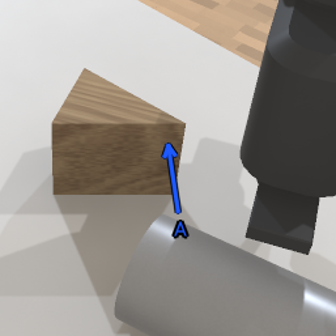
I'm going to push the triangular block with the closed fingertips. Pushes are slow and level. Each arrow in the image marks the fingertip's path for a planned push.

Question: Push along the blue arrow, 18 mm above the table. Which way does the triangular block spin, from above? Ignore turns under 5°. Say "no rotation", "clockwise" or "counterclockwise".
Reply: counterclockwise

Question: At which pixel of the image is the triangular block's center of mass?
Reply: [104, 141]
